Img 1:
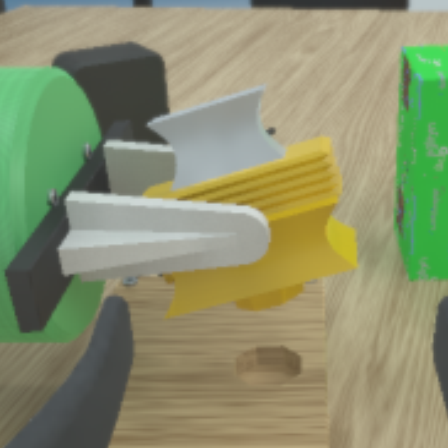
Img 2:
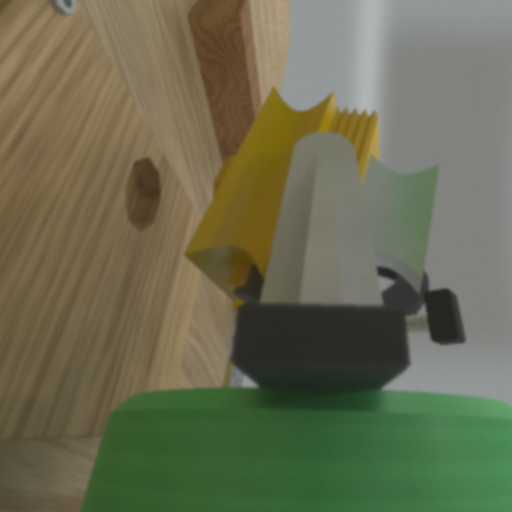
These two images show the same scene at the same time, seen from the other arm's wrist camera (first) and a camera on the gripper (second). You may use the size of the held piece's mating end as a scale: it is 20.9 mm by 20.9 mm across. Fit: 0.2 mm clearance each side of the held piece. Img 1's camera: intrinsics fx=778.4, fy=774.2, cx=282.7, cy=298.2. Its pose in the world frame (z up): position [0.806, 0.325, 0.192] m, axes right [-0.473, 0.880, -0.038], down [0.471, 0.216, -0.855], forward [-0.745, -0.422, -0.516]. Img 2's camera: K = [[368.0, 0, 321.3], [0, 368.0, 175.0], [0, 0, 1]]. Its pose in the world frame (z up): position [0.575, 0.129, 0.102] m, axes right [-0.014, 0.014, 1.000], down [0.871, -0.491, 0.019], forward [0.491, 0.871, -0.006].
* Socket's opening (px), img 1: [268, 365]
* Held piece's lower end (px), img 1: [272, 295]
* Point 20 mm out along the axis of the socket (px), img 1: [264, 311]
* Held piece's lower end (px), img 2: [232, 188]
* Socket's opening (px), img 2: [144, 193]
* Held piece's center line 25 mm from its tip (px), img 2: [309, 203]
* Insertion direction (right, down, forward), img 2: [-1.00, -0.02, 0.01]
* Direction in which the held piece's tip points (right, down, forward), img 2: [-0.95, -0.15, 0.28]
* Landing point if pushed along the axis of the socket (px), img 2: [147, 187]
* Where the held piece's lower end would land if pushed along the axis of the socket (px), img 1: [275, 365]

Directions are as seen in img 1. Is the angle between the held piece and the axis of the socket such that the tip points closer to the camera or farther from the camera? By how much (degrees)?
10° closer

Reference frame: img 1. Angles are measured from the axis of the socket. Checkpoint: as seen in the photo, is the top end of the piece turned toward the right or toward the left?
left

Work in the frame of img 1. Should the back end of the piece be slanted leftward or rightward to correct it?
It should be slanted rightward.
